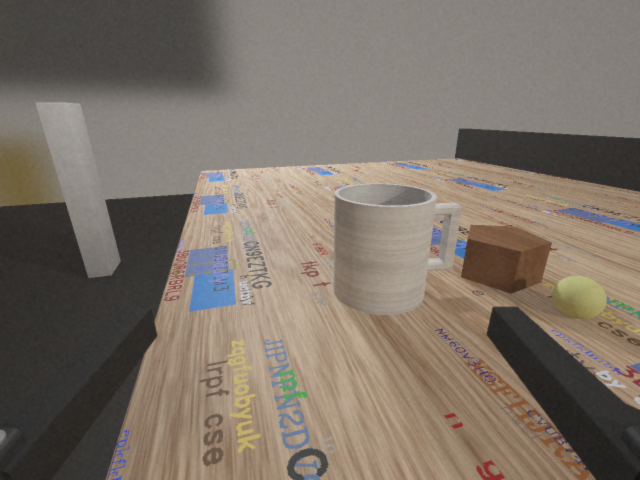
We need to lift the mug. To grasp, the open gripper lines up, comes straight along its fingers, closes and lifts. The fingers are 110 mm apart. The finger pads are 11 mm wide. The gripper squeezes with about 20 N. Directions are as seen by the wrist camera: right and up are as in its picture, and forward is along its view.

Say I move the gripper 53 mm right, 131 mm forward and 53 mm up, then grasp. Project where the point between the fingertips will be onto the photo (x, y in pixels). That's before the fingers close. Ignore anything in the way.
(393, 205)

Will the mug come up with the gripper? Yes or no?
No
